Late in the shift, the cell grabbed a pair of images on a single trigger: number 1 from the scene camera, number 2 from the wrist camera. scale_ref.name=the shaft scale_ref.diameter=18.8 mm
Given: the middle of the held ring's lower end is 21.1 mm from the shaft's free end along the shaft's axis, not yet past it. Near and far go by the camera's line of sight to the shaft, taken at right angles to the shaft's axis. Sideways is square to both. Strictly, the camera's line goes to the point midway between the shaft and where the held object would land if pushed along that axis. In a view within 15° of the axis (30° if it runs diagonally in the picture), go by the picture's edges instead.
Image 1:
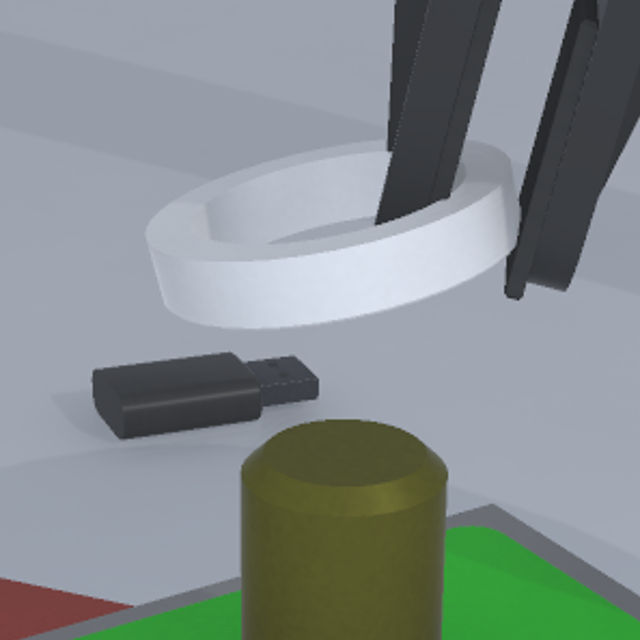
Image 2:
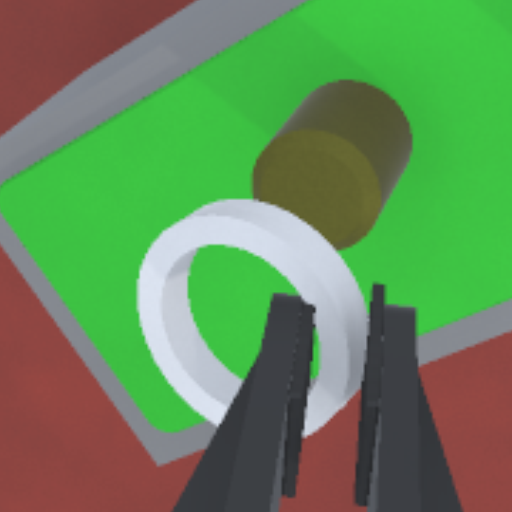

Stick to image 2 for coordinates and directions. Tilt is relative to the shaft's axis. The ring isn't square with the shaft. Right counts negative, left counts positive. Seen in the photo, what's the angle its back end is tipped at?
13°

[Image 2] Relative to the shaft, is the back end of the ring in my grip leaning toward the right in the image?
No

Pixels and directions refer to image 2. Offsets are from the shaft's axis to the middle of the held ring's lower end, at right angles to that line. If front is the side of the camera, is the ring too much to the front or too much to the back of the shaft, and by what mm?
Too much to the back, 6 mm.

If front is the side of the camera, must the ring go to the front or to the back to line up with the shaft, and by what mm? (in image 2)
To the front, 6 mm.
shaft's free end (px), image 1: [345, 451]
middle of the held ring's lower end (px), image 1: [346, 260]
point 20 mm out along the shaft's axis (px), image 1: [349, 247]
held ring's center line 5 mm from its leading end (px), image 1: [333, 205]
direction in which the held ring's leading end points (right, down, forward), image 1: [0.13, 0.90, 0.41]
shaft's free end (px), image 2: [311, 198]
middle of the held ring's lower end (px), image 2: [263, 312]
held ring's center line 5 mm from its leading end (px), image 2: [242, 328]
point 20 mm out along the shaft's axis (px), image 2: [266, 263]
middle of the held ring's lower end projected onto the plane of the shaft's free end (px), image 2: [309, 239]
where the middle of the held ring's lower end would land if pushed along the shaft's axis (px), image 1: [342, 481]
